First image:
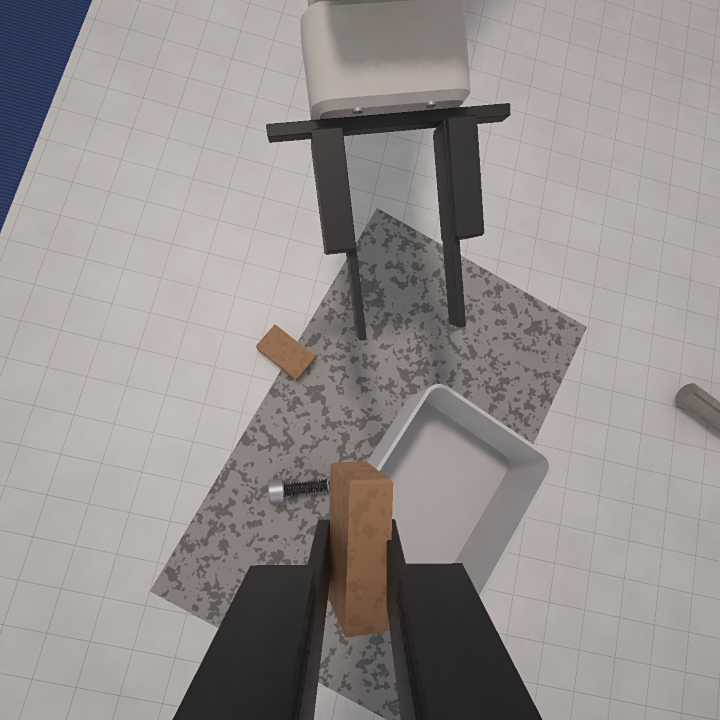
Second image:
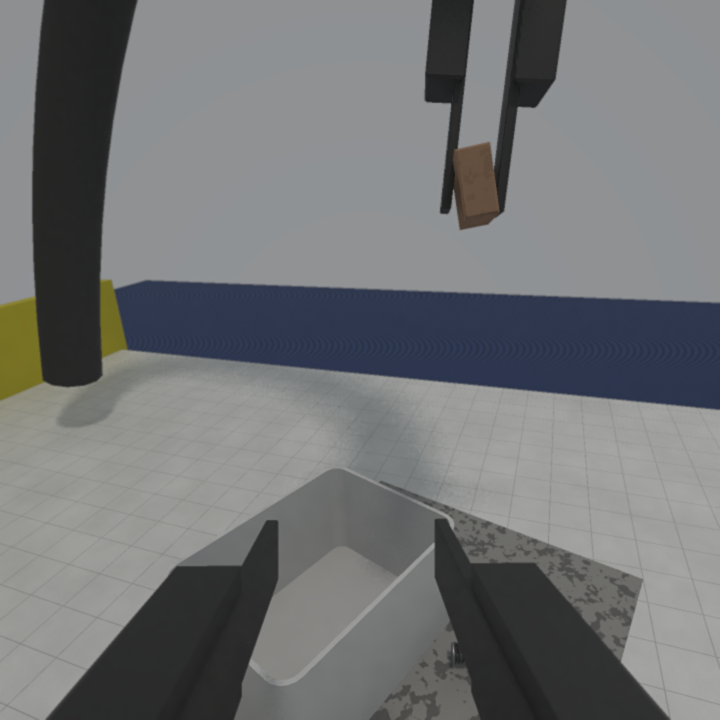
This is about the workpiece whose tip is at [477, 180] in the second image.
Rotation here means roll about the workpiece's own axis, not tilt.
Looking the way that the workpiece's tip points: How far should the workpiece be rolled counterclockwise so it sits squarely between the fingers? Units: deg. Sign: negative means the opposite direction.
15
